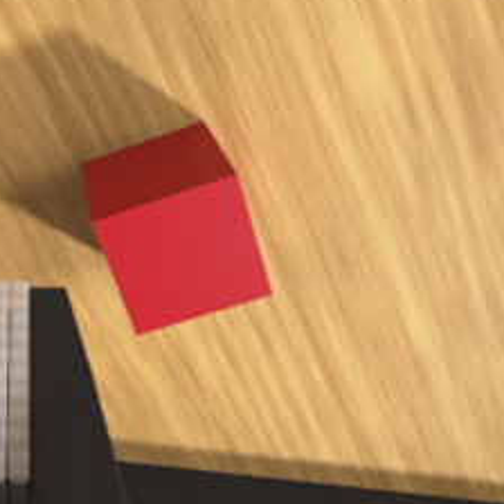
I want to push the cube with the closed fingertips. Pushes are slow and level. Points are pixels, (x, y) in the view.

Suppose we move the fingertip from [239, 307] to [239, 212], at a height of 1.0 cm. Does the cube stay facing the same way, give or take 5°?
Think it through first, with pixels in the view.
In the view, it goes mostly up.
The center of mass is at [171, 224]. Projected to the push's height, it's at [167, 214].
The push's line passes right of the center of mass.
Pushing up, right of the center of mass, turns it counterclockwise.
Answer: No
